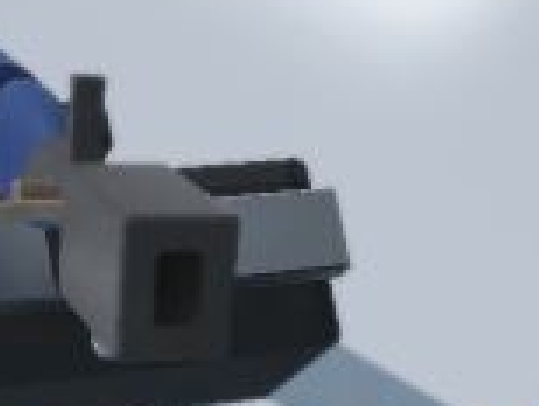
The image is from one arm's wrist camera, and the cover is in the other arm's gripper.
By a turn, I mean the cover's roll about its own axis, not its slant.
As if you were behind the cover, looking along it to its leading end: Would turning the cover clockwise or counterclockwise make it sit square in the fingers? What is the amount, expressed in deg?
5 deg clockwise
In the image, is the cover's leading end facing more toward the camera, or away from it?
Toward
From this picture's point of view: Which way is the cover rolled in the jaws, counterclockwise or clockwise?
Clockwise
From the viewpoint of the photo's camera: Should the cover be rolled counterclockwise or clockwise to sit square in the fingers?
Counterclockwise
